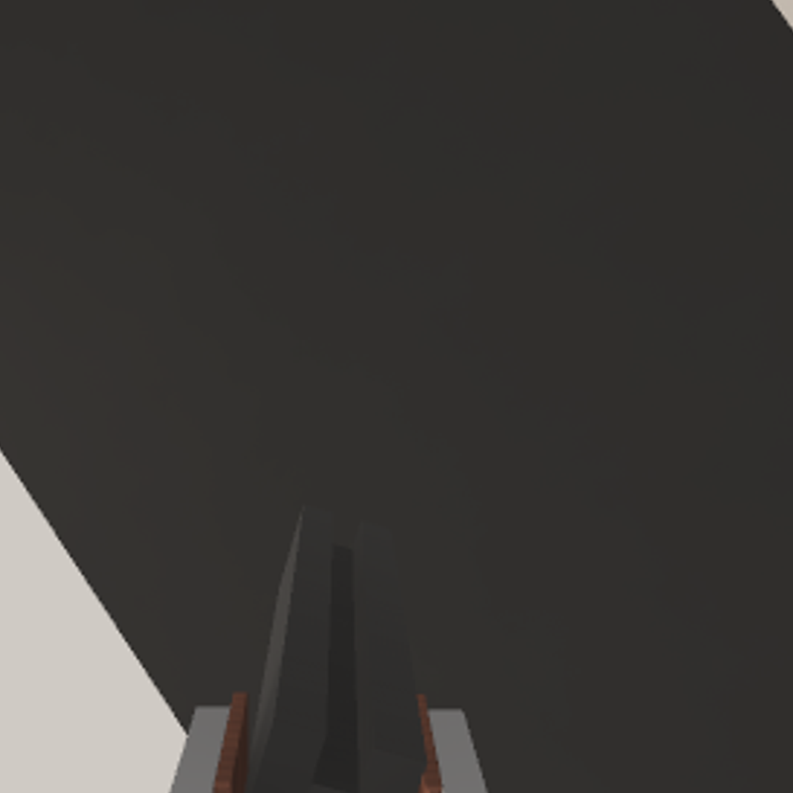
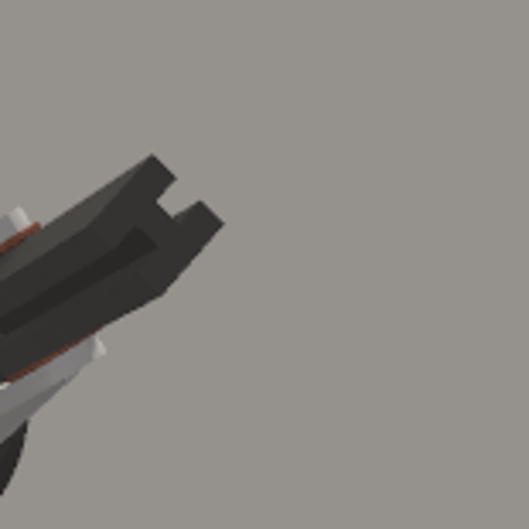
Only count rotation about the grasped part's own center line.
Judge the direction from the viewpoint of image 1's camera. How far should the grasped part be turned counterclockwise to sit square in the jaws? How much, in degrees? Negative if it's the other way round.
+15.8
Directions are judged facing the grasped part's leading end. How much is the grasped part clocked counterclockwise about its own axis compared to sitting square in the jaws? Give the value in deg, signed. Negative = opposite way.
+15.8
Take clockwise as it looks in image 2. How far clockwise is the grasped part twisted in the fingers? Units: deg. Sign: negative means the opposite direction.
-15.8
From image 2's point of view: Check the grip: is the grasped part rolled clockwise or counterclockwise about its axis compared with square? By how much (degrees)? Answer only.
15.8 degrees counterclockwise
